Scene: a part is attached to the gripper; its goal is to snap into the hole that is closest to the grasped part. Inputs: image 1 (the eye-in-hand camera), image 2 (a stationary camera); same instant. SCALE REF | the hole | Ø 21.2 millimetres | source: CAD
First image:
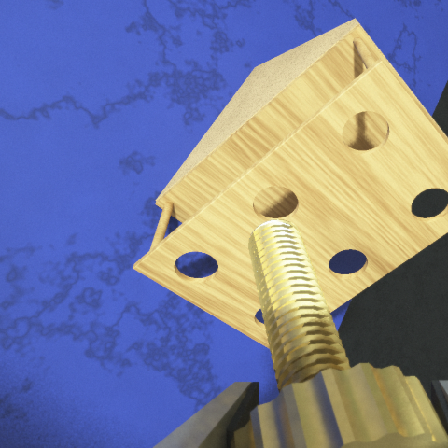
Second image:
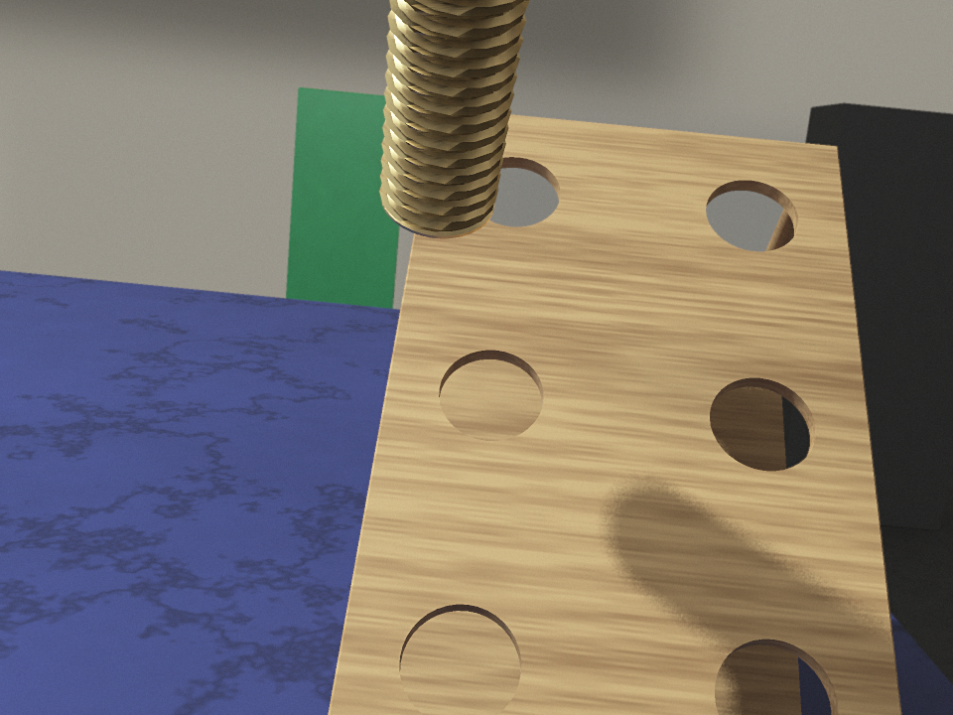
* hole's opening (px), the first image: [275, 204]
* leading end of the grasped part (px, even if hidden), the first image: [274, 240]
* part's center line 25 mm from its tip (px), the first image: [287, 284]
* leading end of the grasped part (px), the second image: [437, 201]
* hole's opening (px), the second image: [491, 394]
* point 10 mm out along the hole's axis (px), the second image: [493, 368]
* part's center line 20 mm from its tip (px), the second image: [448, 103]
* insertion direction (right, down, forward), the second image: [-0.03, 0.53, 0.85]
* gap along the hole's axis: 45.3 mm
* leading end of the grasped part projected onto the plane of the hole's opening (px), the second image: [438, 346]
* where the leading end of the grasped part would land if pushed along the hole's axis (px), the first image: [273, 176]

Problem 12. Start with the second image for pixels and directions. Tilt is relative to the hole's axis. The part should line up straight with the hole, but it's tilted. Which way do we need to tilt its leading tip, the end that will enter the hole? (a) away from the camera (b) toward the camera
a

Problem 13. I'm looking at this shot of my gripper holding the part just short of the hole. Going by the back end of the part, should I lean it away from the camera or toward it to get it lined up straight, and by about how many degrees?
Toward the camera, 8°

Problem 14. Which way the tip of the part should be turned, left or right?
It should be turned to the right.

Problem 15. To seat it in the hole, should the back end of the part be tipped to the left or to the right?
left

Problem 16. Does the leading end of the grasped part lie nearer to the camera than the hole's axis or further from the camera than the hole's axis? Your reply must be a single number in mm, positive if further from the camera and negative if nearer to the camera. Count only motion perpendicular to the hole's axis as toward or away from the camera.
11.0

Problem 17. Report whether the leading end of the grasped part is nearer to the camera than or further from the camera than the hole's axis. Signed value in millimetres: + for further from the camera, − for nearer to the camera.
11.0

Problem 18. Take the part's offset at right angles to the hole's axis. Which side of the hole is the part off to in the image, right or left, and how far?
Left, 11.1 mm

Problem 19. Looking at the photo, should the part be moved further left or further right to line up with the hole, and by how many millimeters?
Further right, 11.1 mm
